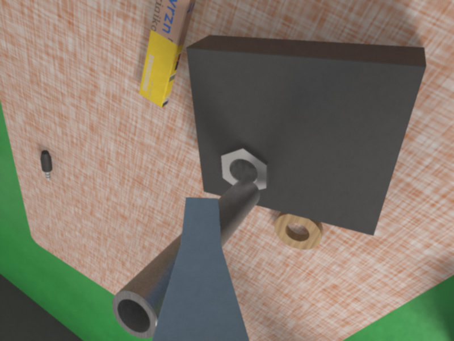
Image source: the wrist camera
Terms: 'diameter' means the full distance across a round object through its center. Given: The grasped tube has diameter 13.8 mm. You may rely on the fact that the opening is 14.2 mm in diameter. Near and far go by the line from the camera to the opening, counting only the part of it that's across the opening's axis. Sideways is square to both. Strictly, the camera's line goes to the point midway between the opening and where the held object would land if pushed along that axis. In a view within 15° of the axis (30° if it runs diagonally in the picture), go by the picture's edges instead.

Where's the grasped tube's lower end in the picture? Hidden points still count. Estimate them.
(246, 193)
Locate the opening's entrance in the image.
(243, 172)
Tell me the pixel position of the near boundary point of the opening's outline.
(249, 162)
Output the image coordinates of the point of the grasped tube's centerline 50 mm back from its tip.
(197, 246)
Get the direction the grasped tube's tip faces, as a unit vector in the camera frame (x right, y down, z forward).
[0.38, -0.30, 0.87]
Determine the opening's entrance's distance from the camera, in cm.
15.6 cm
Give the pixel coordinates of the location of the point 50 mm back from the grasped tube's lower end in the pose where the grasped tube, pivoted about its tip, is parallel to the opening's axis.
(194, 276)
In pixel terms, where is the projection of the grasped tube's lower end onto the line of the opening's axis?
(237, 180)
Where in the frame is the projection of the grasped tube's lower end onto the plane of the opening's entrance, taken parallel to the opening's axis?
(251, 184)
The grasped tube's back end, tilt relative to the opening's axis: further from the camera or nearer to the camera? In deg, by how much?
nearer, 16°
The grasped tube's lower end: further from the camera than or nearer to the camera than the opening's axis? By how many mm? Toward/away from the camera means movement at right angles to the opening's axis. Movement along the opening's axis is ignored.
further, 4.1 mm
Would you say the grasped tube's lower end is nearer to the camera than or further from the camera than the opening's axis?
further
